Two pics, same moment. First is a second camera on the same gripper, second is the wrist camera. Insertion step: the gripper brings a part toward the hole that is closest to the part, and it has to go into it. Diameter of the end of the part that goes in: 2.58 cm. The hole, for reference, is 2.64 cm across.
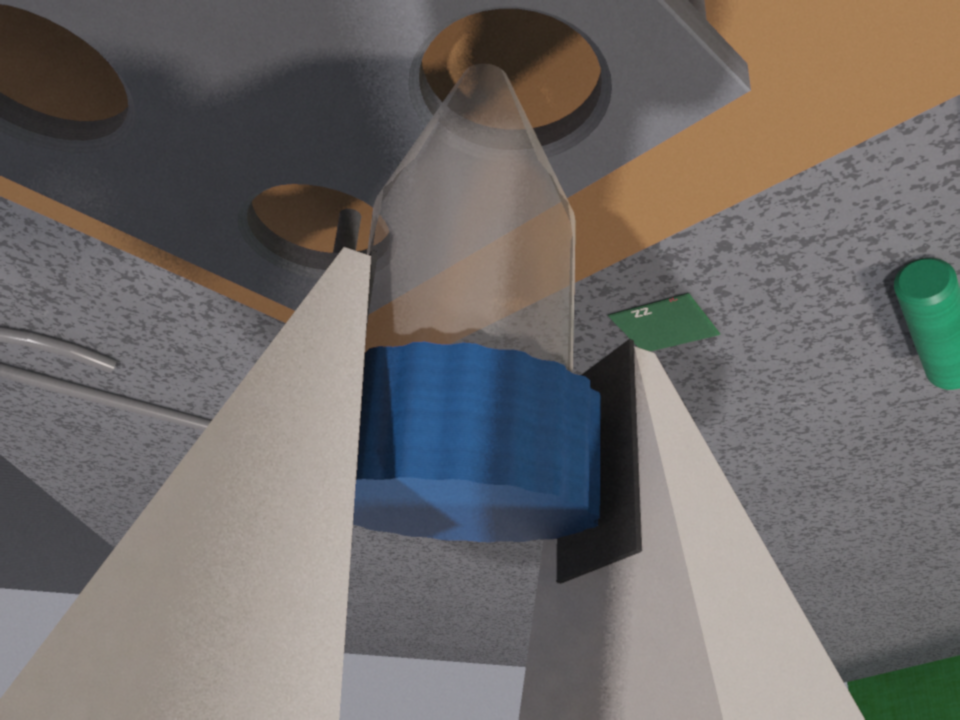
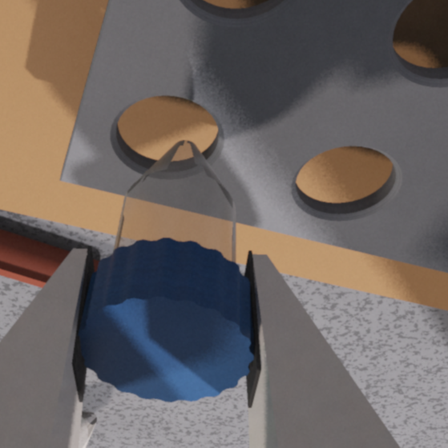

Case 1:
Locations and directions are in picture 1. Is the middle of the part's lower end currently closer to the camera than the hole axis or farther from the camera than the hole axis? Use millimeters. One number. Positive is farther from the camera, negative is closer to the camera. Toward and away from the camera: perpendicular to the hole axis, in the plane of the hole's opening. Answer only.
-3.6

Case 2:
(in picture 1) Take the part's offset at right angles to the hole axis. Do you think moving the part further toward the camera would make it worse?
Yes

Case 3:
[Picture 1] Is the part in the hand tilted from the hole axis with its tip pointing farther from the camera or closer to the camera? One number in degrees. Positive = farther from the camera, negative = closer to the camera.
-6
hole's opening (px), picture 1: [509, 93]
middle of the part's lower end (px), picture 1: [484, 80]
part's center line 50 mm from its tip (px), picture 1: [459, 422]
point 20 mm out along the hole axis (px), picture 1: [502, 202]
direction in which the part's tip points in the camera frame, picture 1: [0.06, -0.92, 0.38]
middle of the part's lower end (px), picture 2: [185, 150]
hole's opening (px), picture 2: [167, 139]
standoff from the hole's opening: 1.7 mm
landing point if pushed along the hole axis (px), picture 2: [185, 145]
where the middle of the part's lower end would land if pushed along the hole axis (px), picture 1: [485, 71]
